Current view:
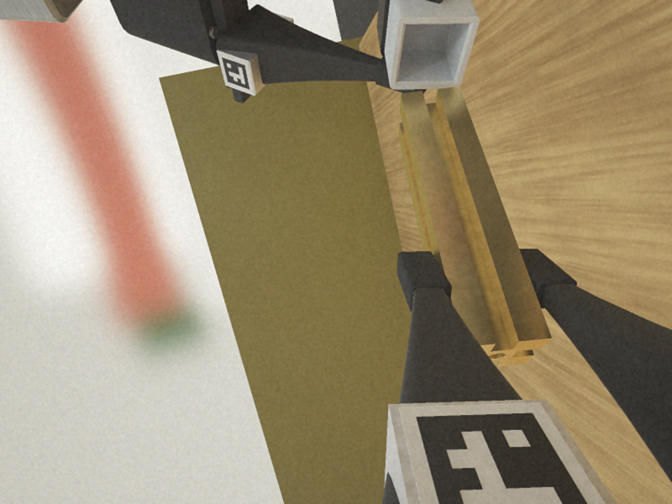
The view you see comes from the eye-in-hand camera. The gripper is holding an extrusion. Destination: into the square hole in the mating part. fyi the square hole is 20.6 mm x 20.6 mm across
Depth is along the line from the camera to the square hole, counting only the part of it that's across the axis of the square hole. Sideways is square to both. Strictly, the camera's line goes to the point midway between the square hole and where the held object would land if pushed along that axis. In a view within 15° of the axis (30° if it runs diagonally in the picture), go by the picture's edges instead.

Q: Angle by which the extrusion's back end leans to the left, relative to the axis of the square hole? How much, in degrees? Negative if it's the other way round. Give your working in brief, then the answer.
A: Tip at (427, 113)
50 mm back along its center line: (459, 225)
If it were straight, that would be at (452, 225)
The difference has a component of 6.7 px to the right
At about 3.51 px/mm, that's 6.7 / 3.51 = 1.9 mm
Its back end leans asin(1.9 / 50) = 2° that way, so its tip points to the left
So: -2
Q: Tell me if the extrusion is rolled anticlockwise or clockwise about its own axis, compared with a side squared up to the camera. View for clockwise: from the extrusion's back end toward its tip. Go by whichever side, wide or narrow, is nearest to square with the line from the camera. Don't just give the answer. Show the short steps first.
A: Across its tip, its midline runs from (399, 116) to (454, 110)
Square to the camera, that would run from (400, 123) to (454, 103)
So it's rolled about 18° clockwise
So: Clockwise
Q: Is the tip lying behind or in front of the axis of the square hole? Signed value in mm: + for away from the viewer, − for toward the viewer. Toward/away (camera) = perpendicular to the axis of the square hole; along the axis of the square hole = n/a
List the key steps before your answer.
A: Tip at (427, 113), square hole at (431, 55)
Gap along the axis ≈ 9.3 mm
Pushed straight in, it lands at (423, 97)
Its miss has a component of 36.0 px away from the viewer
Scale that way ≈ 2.36 px/mm
Offset = 36.0 / 2.36 = 15.3 mm
So: 15.3
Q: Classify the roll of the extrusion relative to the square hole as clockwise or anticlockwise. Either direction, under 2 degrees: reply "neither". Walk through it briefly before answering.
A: Across its tip, its midline runs from (399, 116) to (454, 110)
Matched to the square hole, that would run from (399, 114) to (454, 112)
So it's rolled about 5° anticlockwise
So: Anticlockwise
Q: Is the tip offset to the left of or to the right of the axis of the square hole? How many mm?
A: Left, 6.1 mm
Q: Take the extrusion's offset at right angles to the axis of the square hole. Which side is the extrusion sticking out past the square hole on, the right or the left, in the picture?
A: left
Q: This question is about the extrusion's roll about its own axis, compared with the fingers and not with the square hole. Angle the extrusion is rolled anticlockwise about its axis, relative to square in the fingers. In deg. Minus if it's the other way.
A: 5
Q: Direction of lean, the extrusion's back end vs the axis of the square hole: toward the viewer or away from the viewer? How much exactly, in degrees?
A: Away, 1 degree
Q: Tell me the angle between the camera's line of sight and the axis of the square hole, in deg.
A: 35 degrees
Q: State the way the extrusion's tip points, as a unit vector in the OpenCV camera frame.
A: [-0.07, -0.85, 0.53]
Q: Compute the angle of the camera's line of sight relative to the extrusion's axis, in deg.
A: 42 degrees
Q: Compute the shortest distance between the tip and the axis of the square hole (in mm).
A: 16.4 mm
